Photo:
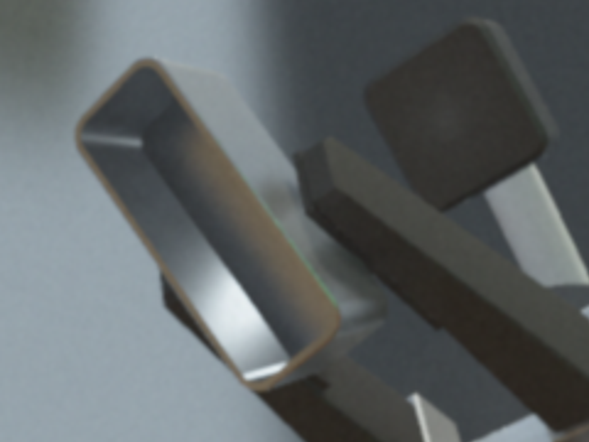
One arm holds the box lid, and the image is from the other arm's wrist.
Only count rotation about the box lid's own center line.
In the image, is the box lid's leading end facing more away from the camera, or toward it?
toward

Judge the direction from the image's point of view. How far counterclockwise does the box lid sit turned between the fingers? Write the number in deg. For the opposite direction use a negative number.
9.1

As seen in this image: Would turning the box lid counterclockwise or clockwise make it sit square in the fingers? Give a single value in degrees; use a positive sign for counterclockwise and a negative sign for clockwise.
-9.1

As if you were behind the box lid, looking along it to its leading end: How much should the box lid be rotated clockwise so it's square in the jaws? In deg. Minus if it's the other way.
-9.1

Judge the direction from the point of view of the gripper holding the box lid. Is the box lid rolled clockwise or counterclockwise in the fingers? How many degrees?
clockwise, 9.1 deg
